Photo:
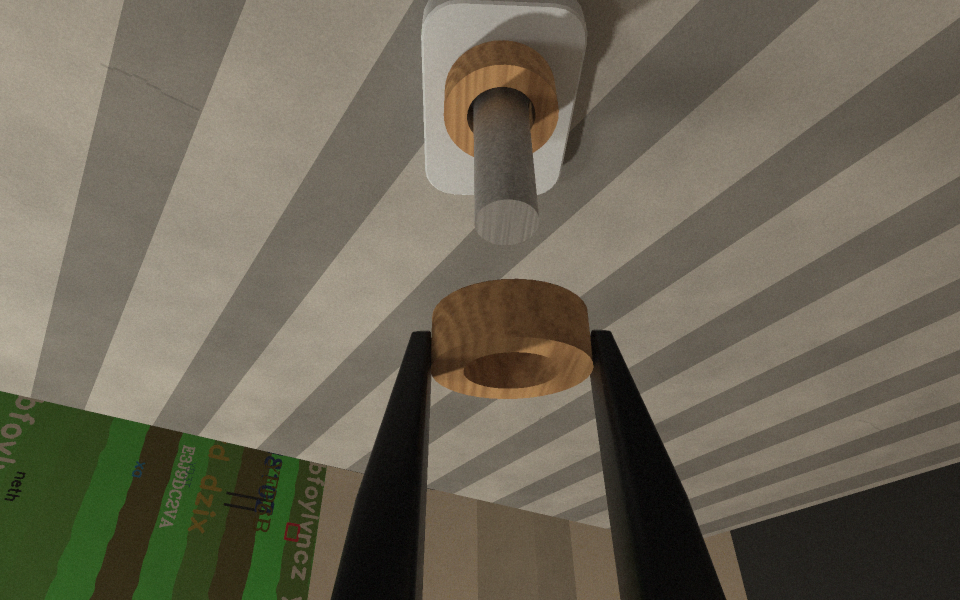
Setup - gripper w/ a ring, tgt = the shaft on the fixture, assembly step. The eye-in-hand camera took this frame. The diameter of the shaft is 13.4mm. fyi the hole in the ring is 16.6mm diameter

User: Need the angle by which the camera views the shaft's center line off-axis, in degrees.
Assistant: 46

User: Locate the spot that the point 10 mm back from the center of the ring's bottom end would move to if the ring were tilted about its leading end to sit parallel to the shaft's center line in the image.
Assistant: (512, 365)

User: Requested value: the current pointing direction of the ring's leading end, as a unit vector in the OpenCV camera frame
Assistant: [-0.01, -0.88, 0.48]

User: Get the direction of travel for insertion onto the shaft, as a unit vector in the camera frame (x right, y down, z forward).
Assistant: [-0.01, -0.80, 0.60]

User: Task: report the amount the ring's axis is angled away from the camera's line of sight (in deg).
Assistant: 63

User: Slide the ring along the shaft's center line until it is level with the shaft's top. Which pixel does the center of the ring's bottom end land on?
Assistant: (504, 218)

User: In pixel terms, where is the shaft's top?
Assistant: (506, 223)

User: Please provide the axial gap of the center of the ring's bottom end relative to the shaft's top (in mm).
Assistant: 25

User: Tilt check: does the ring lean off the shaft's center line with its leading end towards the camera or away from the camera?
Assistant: Towards

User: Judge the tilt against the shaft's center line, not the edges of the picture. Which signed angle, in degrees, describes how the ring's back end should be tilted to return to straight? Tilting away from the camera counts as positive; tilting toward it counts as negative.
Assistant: -8°

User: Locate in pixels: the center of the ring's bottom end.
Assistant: (509, 317)

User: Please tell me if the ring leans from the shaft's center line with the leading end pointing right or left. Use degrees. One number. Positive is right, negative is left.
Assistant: 1

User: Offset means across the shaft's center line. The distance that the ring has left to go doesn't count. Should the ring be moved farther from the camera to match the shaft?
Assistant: Yes

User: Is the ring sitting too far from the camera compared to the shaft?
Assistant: No

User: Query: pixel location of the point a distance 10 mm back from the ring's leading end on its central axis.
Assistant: (511, 369)

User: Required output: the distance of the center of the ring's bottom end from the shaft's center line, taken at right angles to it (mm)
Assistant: 1
